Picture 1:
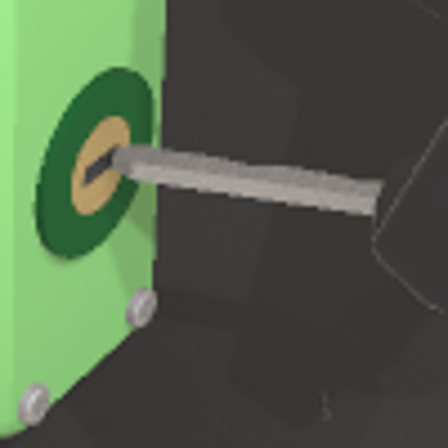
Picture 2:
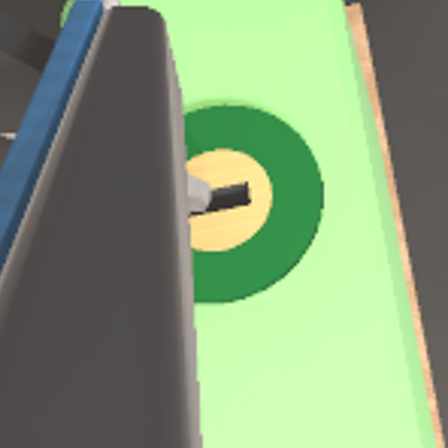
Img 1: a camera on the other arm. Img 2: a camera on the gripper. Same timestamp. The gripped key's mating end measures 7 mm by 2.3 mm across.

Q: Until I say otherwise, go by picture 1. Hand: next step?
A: Swing the gripped key's back end 13 degrees down in the image and 14 degrees closer to the camera, pivoting on its tip. Turn it 13 degrees counterclockwise, as seen from its back end. Shift the gripped key 1.5 mm down in the image and 1.7 mm closer to the camera. Then guide it straight in.
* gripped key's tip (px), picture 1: [114, 158]
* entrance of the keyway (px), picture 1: [100, 165]
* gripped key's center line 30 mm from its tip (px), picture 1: [349, 192]
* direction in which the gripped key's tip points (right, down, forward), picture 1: [-0.97, -0.14, 0.17]
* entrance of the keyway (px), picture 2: [217, 199]
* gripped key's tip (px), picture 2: [197, 202]
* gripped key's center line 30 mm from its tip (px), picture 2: [35, 129]
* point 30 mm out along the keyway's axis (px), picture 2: [153, 93]
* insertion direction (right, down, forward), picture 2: [0.00, 0.45, 0.89]
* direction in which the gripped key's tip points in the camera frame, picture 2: [0.32, 0.34, 0.89]
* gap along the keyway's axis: 0.6 mm
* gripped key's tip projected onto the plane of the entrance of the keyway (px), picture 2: [199, 204]
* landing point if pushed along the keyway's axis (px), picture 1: [110, 156]
